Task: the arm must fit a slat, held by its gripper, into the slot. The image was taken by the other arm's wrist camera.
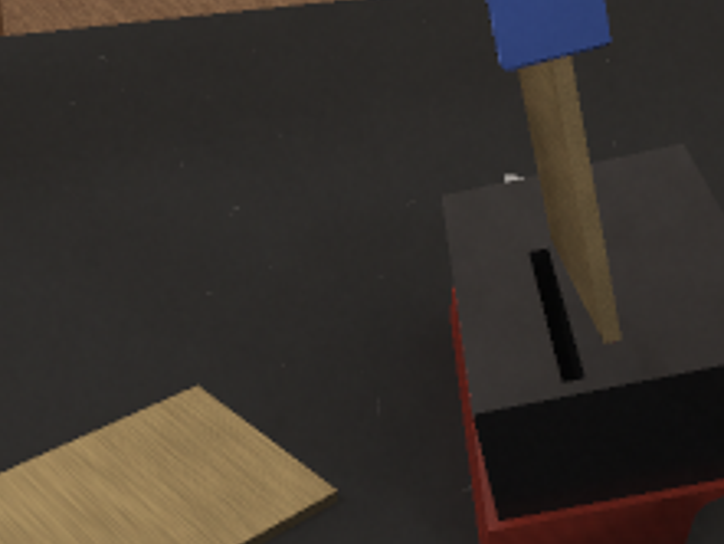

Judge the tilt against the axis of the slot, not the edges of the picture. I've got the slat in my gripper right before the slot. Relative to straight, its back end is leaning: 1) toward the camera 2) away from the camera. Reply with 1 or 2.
2
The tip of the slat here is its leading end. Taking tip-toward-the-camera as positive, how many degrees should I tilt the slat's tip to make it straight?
-6 degrees
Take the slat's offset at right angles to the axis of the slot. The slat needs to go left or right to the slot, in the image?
Left
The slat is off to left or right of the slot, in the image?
Right
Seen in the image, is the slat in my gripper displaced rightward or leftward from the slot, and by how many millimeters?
Rightward, 8.5 mm
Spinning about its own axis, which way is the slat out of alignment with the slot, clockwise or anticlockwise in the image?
It's out anticlockwise.
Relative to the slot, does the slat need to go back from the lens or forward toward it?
Back from the lens, 18.7 mm.
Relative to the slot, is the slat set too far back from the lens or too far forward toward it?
Too far forward toward the lens, 18.7 mm.
